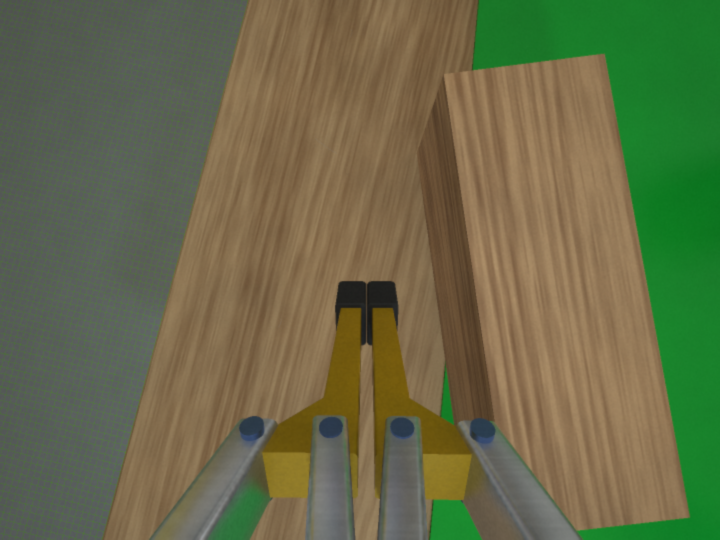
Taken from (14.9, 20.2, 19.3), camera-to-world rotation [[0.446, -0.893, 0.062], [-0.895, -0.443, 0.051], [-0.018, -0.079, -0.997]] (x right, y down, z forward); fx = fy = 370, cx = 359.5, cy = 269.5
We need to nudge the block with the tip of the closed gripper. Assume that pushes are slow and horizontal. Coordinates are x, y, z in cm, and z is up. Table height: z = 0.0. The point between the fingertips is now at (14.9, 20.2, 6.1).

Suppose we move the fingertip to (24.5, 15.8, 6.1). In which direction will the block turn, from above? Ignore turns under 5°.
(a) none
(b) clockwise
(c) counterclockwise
b
